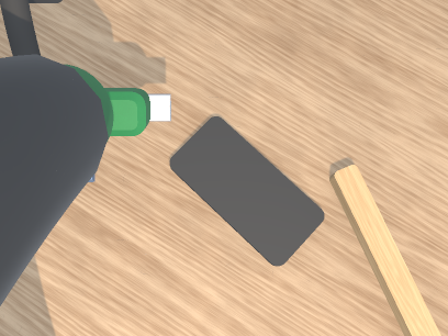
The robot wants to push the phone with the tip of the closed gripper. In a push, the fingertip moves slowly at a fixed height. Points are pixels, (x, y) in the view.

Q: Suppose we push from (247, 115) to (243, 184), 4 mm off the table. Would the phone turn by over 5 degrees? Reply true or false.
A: true
